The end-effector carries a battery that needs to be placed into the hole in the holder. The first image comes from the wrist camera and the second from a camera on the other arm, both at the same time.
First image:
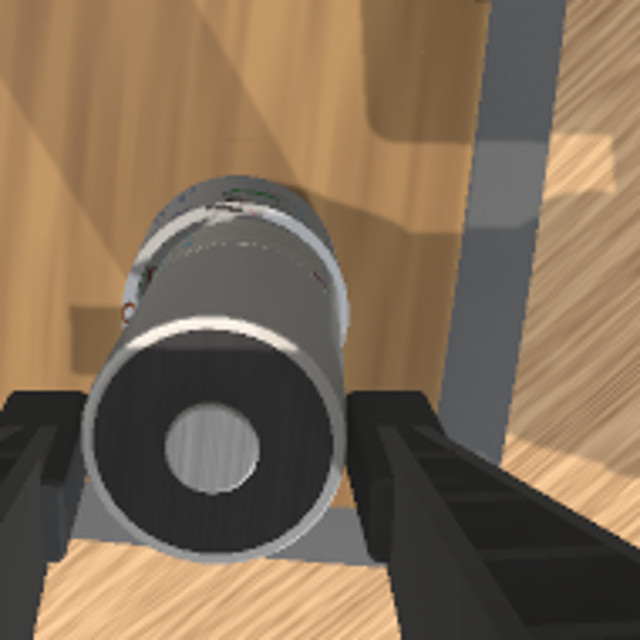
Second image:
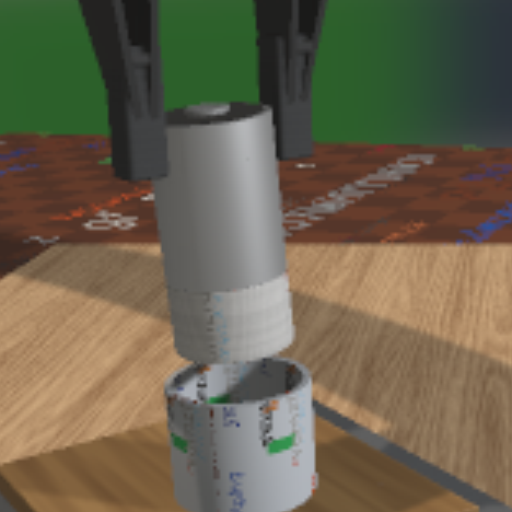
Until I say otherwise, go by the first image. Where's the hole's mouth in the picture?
(235, 314)

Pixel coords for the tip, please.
(243, 313)

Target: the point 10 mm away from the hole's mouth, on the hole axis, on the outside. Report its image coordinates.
(233, 333)

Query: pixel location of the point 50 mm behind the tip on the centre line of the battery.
(212, 445)

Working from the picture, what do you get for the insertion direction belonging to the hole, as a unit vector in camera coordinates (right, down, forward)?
[0.03, -0.21, 0.98]

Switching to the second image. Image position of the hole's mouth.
(237, 379)

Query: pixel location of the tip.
(234, 343)

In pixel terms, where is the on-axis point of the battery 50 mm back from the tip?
(207, 113)

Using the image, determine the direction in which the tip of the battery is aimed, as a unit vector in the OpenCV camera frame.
[0.09, 0.93, 0.36]

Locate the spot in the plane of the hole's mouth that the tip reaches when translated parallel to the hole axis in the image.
(237, 375)

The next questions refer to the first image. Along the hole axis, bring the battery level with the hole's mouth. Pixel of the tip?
(244, 300)

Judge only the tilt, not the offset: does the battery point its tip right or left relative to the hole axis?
right

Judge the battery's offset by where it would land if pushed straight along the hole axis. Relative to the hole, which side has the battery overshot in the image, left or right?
Right

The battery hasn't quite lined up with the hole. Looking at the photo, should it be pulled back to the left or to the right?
It should be pulled back to the left.

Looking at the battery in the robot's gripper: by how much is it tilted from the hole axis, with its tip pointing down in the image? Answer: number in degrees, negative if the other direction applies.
-0.2

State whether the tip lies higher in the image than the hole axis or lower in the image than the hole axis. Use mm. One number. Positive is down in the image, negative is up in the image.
-2.1

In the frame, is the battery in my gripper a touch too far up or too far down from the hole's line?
up

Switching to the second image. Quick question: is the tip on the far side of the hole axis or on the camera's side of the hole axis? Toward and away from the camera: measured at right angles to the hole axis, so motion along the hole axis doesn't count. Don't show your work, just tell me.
far side

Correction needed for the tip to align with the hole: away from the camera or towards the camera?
towards
